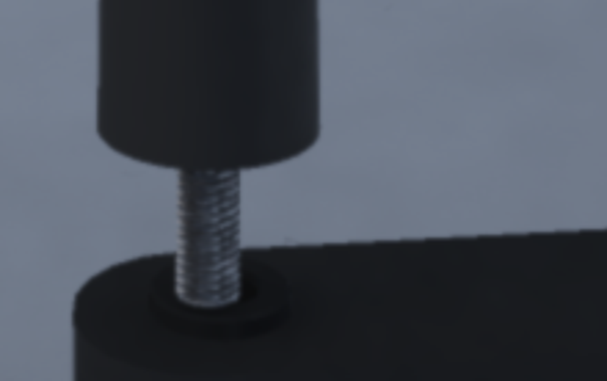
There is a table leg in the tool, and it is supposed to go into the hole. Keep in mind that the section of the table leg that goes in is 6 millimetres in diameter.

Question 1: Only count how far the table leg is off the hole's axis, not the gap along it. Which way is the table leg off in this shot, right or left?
It's off to the left.
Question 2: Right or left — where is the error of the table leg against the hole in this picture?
Left
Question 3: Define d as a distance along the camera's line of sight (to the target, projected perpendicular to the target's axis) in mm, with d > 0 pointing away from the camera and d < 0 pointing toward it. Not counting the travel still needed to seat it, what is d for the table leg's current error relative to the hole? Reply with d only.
-3.1
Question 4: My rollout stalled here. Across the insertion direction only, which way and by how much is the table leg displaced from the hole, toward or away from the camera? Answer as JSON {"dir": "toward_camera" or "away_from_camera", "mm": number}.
{"dir": "toward_camera", "mm": 3.1}
